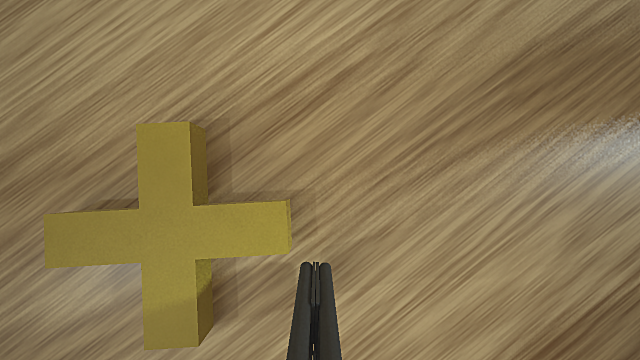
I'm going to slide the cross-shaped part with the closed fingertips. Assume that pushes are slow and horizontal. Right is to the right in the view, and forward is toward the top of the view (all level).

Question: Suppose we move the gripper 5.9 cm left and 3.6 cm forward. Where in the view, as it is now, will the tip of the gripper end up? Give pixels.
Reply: (193, 211)

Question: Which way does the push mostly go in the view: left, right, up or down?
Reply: left

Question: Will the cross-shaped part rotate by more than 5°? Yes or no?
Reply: Yes
